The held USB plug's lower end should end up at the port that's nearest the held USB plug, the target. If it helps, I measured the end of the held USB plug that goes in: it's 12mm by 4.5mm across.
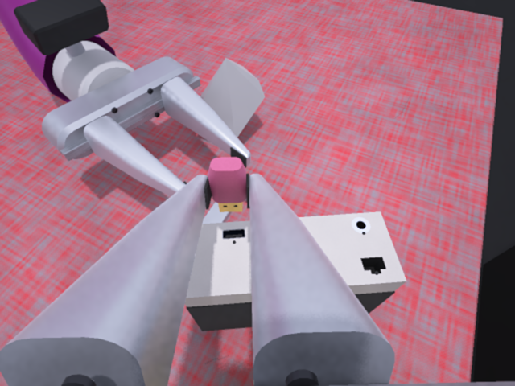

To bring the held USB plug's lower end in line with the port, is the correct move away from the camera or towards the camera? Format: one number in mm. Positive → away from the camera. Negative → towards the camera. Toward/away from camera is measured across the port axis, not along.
-3.1

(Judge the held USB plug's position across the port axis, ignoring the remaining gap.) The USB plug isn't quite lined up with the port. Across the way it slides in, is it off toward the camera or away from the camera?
away

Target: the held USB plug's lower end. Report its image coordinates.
(231, 208)

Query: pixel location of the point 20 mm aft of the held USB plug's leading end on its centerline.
(228, 185)

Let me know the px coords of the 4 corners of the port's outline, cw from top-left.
(222, 230), (244, 229), (245, 237), (222, 238)

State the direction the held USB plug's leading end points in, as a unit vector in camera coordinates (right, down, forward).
[0.01, 0.58, 0.82]

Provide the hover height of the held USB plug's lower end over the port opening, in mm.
22.9

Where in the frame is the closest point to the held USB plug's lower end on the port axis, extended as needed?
(231, 213)

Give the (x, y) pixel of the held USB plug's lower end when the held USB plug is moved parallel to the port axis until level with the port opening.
(233, 229)

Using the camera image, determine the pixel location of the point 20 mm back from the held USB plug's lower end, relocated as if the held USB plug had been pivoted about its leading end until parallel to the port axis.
(228, 185)

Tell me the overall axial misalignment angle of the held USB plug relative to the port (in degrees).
0
